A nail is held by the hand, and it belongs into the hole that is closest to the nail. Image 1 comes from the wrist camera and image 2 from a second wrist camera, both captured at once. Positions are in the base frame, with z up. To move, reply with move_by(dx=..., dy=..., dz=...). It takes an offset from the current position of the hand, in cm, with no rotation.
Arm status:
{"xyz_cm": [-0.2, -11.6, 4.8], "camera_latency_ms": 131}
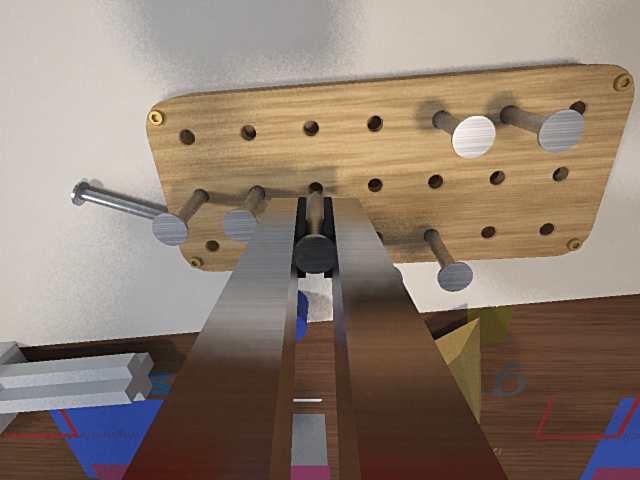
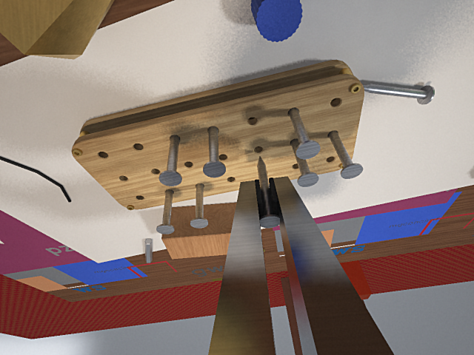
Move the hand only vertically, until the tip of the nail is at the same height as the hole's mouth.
move_by(dx=0.0, dy=0.0, dz=-0.5)
